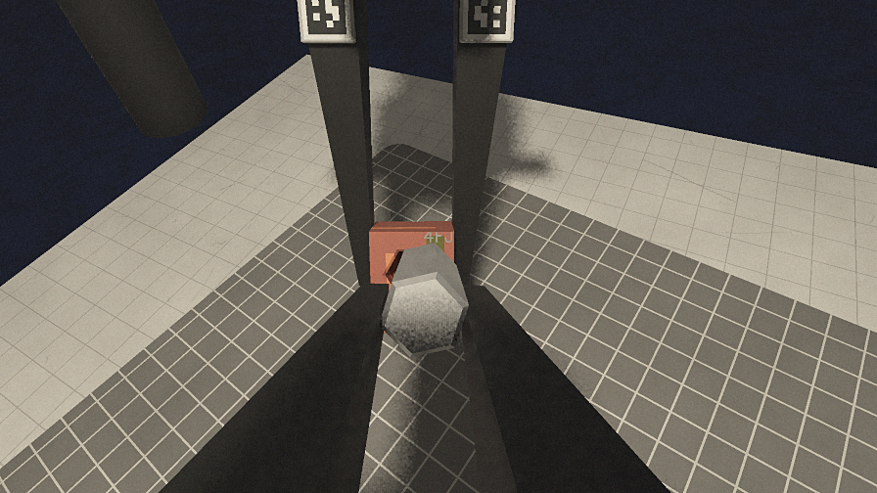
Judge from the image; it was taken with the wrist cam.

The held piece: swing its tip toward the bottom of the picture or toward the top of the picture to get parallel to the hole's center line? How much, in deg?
up, 5°

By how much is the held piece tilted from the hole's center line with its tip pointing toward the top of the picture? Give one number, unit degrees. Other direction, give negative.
-5

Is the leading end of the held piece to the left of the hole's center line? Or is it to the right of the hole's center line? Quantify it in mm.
right, 5 mm

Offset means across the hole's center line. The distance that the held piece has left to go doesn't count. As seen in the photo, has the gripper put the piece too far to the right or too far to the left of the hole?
It has put it too far to the right.

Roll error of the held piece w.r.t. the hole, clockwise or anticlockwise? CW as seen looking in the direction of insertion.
anticlockwise

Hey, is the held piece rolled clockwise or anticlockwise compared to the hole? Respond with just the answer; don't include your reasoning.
anticlockwise

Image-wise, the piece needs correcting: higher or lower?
Lower

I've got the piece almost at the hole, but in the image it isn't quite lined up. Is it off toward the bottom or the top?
top
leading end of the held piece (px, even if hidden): (425, 271)
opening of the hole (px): (413, 275)
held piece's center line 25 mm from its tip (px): (425, 289)
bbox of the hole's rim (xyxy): [386, 251, 439, 298]
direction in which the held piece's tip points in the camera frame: [-0.01, -0.13, 0.99]
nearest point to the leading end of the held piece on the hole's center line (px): (410, 299)
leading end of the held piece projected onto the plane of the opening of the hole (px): (426, 251)
